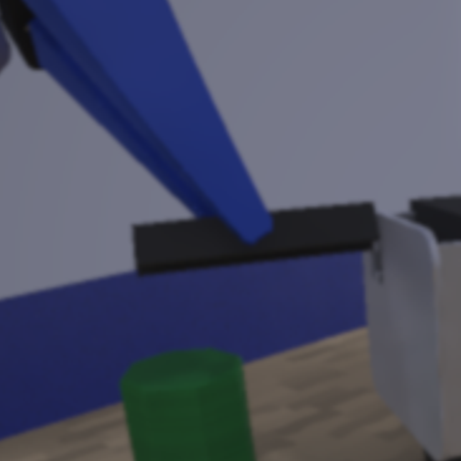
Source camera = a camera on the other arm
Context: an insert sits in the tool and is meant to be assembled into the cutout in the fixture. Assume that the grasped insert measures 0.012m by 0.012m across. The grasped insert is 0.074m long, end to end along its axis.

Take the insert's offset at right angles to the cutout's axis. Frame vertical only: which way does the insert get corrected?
Toward the bottom
